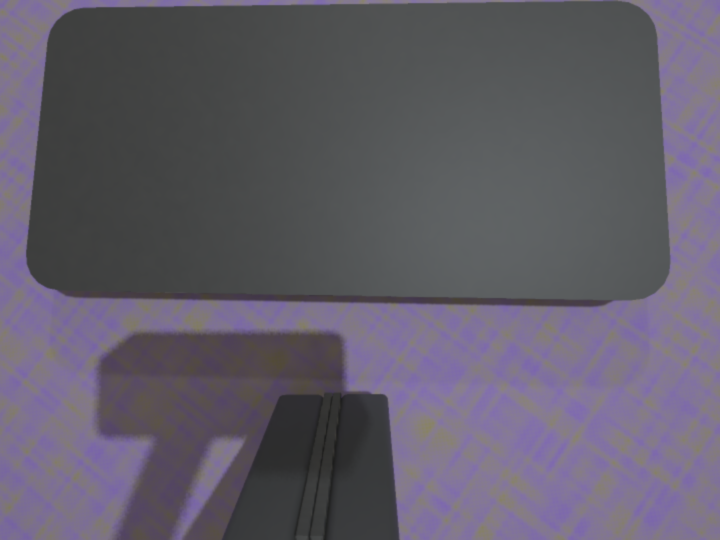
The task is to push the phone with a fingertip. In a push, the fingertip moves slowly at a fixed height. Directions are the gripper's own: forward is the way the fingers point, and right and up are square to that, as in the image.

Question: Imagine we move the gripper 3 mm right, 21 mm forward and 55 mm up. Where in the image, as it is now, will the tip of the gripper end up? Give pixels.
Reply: [345, 203]

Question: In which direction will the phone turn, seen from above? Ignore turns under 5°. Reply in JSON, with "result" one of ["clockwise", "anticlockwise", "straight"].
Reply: {"result": "straight"}
